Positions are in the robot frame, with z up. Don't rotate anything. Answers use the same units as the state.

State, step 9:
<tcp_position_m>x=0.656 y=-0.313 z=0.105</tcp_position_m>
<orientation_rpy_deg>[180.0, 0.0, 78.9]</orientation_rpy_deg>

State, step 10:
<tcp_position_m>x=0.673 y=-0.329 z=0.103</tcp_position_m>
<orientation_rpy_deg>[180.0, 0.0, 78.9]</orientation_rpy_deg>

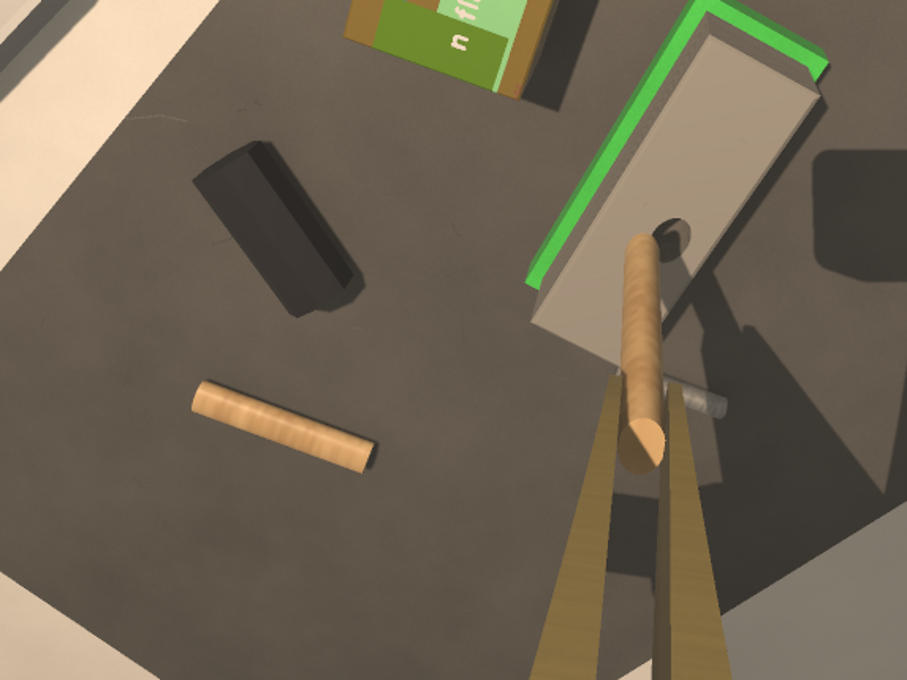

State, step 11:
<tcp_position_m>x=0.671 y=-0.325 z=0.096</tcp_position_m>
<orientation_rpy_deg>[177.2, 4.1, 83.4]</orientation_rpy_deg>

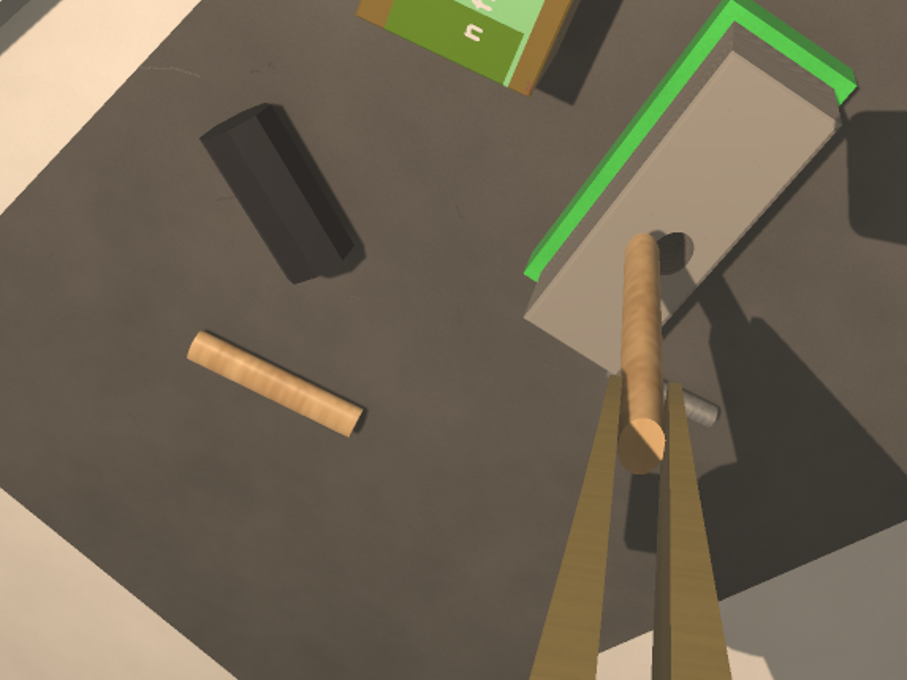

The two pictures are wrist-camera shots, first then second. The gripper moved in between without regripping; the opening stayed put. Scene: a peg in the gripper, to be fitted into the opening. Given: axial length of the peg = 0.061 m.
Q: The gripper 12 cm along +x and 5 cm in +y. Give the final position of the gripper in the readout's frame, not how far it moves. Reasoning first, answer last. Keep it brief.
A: Now at x=0.671 y=-0.325 z=0.096
Move by x=0.120 y=0.050 z=0.000
x: 0.671 + 0.120 = 0.791
y: -0.325 + 0.050 = -0.275
z: 0.096 + 0.000 = 0.096
Answer: x=0.791 y=-0.275 z=0.096
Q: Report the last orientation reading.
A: [177.2, 4.1, 83.4]
